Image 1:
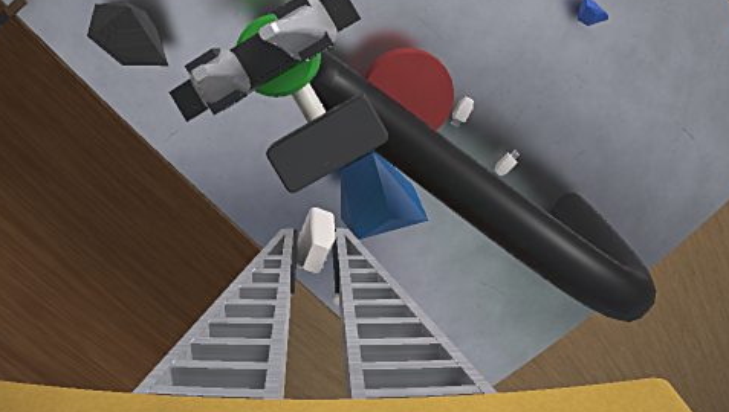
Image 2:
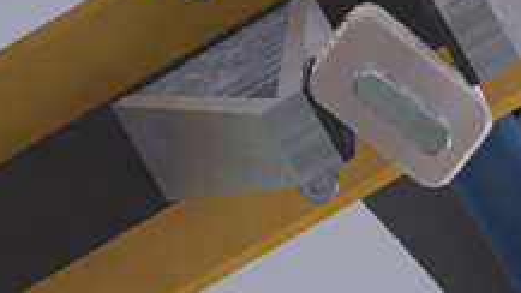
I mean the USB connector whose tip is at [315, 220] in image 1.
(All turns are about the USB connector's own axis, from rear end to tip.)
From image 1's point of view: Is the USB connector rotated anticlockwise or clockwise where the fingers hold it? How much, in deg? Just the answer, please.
21 deg clockwise
